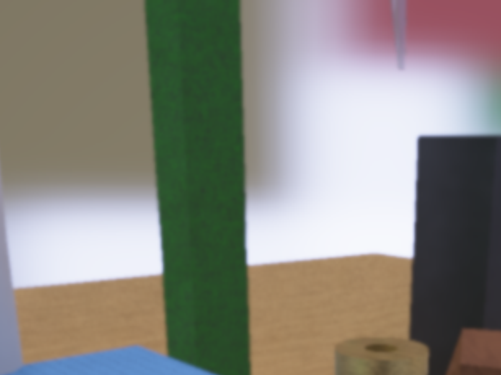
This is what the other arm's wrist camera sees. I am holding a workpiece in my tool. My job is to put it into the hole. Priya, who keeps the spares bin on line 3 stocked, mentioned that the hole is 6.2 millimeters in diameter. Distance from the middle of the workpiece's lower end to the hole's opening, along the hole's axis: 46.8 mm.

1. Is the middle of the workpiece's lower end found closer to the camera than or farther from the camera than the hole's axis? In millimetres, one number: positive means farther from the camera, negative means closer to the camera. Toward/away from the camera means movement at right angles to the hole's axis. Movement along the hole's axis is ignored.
-1
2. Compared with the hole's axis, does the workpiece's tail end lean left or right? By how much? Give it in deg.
5° left
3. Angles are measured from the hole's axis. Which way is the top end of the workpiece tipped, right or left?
It's tipped left.
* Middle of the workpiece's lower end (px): [401, 68]
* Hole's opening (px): [381, 348]
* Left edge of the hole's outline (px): [364, 347]
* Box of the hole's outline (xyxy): [364, 343, 398, 352]
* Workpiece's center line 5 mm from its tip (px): [399, 35]
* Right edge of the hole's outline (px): [398, 348]
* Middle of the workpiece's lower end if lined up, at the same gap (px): [389, 69]
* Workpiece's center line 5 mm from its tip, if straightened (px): [402, 34]
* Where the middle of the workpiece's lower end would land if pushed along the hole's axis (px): [392, 349]
